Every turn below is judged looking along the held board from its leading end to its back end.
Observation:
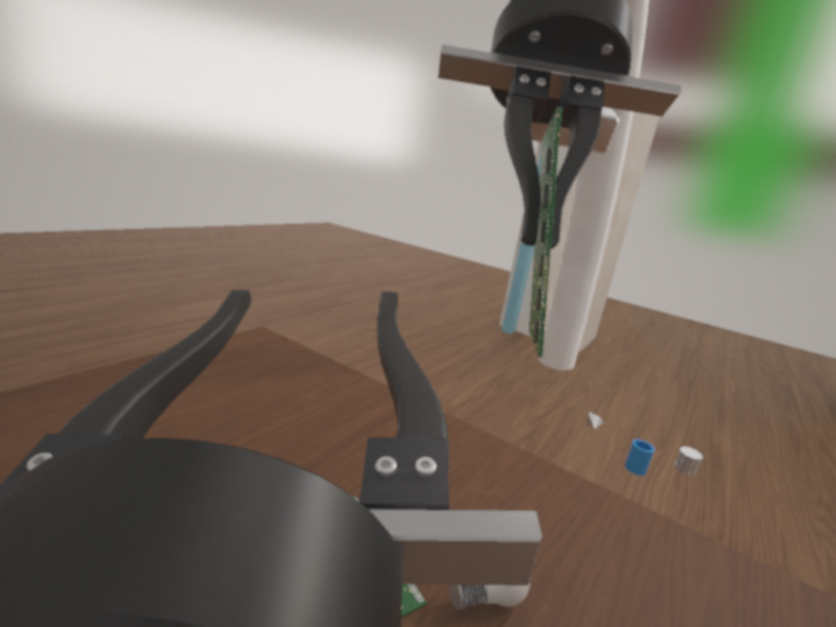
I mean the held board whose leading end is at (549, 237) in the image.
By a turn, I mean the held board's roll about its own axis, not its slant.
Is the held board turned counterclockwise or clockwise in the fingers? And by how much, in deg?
8° counterclockwise
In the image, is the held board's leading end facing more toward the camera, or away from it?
Toward
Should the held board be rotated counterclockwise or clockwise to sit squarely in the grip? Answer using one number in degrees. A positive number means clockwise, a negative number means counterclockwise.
+8
